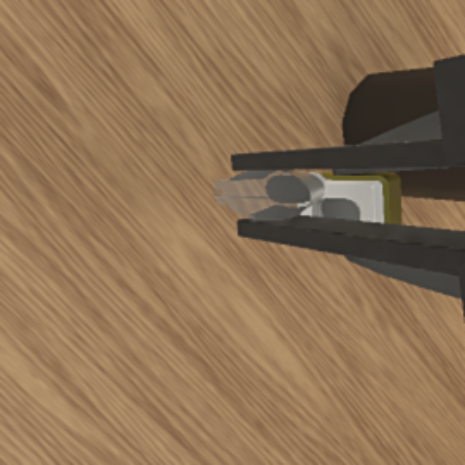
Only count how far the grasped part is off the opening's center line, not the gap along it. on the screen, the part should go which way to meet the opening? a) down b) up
a
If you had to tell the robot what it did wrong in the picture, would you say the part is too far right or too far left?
I'd say it's too far left.
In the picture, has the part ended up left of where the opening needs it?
Yes
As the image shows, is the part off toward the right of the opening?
No
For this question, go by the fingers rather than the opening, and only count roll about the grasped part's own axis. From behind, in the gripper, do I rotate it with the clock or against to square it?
against
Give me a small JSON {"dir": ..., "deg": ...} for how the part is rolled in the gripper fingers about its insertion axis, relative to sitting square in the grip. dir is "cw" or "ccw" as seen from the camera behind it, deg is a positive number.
{"dir": "cw", "deg": 4}
